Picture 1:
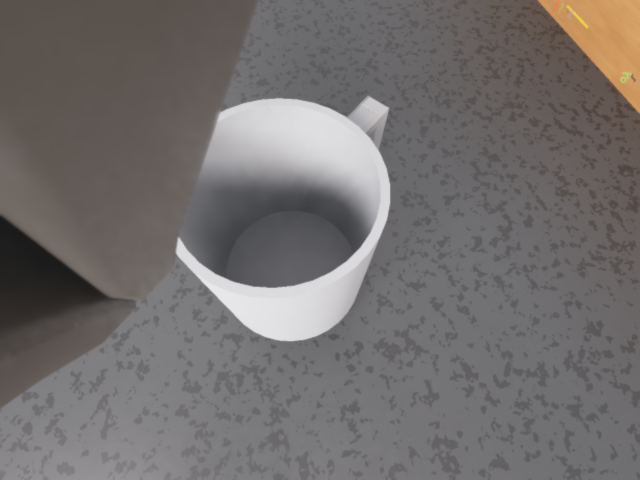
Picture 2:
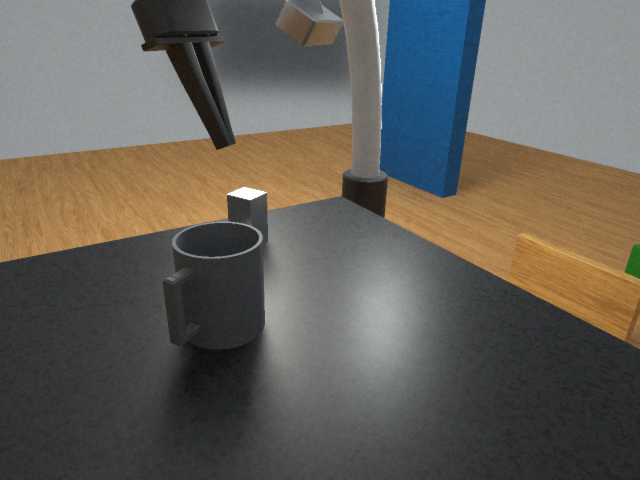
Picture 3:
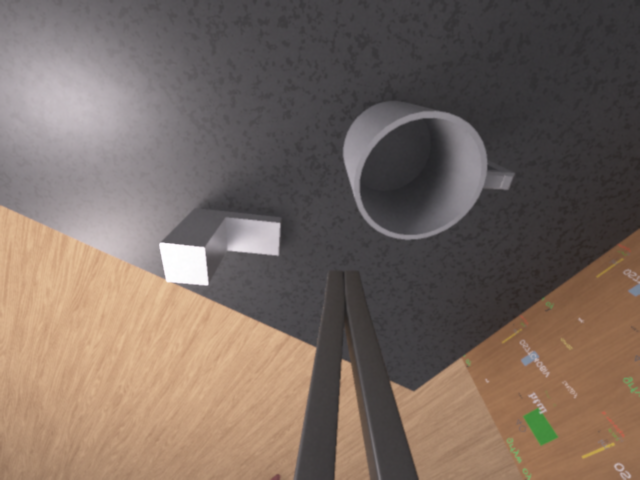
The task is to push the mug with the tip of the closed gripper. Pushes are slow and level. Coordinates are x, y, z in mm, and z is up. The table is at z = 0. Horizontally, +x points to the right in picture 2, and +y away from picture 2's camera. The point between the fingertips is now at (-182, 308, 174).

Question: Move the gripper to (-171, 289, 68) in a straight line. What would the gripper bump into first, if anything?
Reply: The mug
